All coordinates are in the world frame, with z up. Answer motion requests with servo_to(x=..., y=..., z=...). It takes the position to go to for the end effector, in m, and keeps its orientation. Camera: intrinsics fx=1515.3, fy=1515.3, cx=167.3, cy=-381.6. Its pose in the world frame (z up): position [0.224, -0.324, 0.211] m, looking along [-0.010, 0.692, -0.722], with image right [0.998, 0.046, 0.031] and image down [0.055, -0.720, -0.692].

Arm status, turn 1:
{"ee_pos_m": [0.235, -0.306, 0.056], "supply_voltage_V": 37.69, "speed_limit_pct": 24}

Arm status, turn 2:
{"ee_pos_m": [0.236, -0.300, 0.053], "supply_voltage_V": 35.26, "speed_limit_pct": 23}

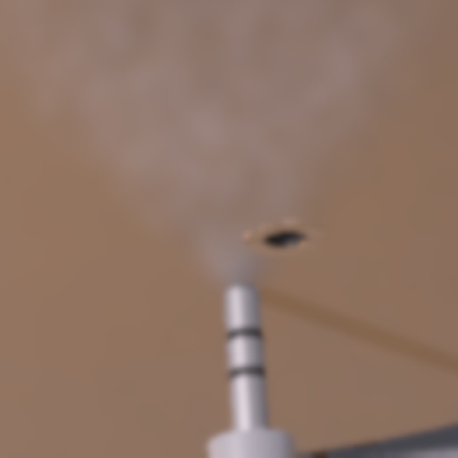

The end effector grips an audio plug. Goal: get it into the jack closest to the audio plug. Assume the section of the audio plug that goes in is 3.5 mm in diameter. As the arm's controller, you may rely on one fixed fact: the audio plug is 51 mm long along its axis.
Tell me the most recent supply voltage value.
35.26 V
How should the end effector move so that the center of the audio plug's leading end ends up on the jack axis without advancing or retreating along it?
servo_to(x=0.239, y=-0.300, z=0.065)
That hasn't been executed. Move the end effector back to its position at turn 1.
servo_to(x=0.235, y=-0.306, z=0.056)
